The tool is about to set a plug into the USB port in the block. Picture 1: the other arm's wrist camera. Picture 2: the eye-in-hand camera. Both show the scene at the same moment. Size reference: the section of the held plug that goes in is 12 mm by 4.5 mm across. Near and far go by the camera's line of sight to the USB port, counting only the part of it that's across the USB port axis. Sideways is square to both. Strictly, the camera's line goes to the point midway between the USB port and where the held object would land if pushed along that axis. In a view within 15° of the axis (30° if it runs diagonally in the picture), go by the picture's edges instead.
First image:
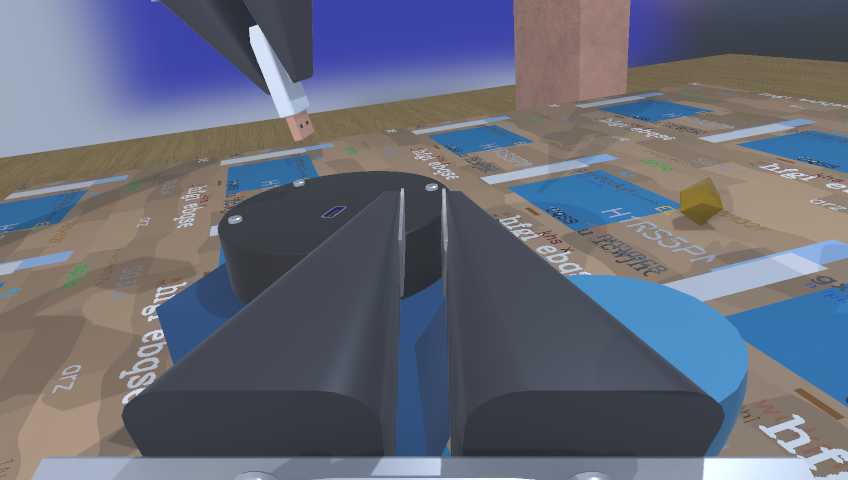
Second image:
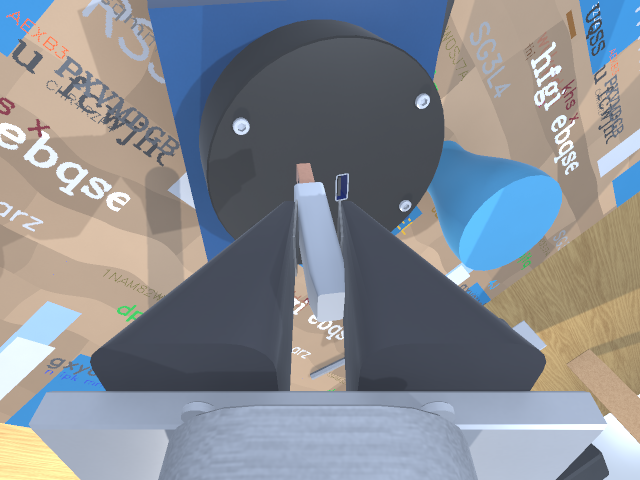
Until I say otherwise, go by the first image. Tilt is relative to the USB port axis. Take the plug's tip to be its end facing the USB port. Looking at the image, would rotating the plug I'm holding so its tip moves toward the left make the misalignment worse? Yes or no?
No

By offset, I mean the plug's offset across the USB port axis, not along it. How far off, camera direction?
35.5 mm too far from the camera.

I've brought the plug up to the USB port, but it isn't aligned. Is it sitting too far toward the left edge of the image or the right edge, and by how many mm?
The left edge, 7.2 mm

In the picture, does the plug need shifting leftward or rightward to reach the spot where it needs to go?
It needs shifting rightward.

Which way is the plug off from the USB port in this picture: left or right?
left
